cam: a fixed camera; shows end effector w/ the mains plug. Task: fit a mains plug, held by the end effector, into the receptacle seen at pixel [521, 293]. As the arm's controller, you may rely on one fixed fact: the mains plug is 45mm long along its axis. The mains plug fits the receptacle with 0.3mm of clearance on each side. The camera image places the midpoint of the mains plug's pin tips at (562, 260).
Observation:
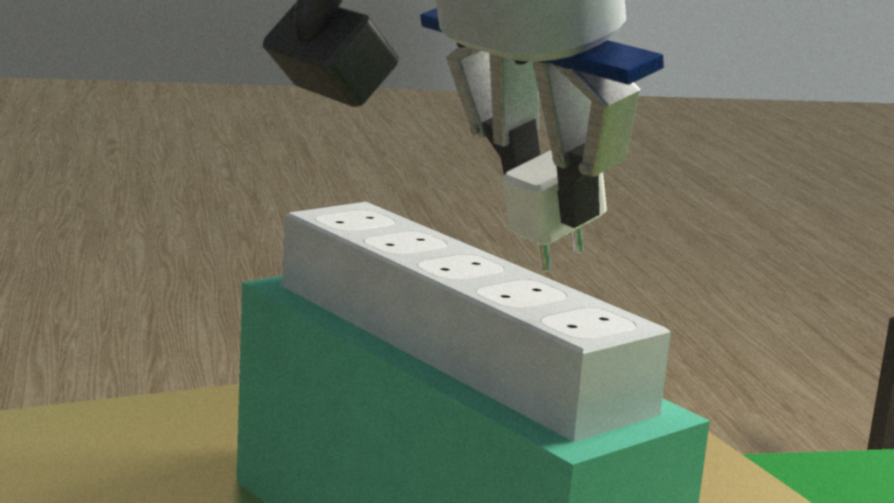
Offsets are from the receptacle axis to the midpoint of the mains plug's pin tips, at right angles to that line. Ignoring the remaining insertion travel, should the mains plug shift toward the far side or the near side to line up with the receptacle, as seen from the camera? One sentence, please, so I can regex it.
It should shift toward the far side.

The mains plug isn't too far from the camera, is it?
No, it isn't.
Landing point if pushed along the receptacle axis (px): (557, 317)

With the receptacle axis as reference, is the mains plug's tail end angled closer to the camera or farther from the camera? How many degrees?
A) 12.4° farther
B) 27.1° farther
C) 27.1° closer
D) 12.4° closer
D

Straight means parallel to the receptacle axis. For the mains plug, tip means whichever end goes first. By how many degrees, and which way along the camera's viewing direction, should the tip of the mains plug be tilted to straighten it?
12.4° toward the camera
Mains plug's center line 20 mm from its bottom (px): (558, 218)

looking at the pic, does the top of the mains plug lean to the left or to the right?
left

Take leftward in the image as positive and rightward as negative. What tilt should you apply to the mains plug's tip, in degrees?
10.9°
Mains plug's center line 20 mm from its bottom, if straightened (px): (567, 214)

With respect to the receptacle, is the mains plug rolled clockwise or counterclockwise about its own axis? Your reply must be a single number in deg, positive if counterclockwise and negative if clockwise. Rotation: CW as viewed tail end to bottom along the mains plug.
0.0
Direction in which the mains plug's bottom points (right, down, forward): [0.14, 0.87, 0.47]
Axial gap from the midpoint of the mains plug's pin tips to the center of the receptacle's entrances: 26 mm
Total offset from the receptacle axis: 33 mm
